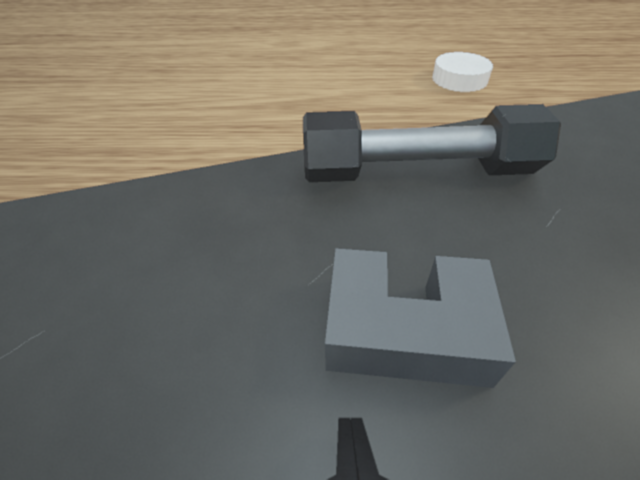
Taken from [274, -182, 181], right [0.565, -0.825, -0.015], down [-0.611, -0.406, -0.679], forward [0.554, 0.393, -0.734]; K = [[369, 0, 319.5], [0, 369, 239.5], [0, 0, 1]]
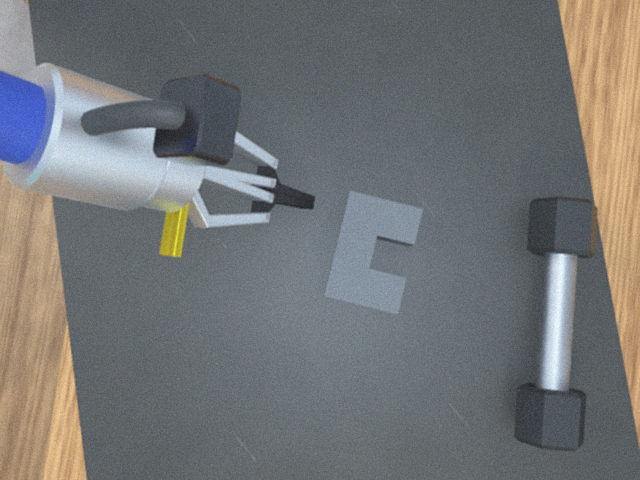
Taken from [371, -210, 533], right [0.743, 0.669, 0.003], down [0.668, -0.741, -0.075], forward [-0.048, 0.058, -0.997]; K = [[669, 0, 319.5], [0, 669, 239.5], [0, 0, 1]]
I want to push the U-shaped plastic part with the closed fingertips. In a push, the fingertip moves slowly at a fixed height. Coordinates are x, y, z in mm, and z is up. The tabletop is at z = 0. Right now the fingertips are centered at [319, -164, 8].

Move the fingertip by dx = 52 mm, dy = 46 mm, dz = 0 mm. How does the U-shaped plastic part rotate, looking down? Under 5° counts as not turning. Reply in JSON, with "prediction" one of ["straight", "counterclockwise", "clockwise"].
{"prediction": "clockwise"}
